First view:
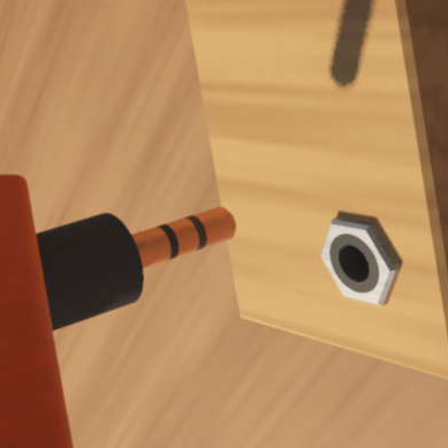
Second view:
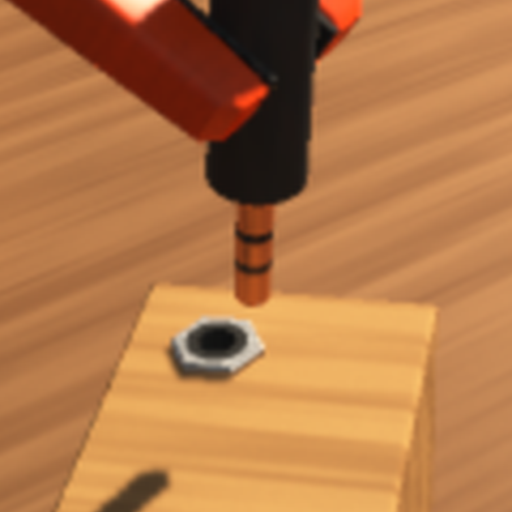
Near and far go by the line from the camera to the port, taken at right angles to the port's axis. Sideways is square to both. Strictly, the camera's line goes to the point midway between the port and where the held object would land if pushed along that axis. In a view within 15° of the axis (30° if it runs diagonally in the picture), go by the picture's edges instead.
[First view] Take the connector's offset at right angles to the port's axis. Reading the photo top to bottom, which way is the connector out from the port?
Toward the top

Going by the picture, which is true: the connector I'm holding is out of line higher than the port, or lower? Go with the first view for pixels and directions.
higher

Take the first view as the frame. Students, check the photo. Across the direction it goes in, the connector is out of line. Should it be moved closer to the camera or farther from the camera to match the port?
Closer

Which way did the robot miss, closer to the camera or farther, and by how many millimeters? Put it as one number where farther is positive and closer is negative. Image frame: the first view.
+2 mm

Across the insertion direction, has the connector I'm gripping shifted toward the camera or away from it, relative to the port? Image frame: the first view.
It has shifted away from the camera.

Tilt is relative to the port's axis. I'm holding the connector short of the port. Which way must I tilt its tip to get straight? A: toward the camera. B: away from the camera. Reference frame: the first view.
B

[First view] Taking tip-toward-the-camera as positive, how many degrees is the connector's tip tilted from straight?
4 degrees

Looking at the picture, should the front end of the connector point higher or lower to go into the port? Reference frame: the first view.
higher
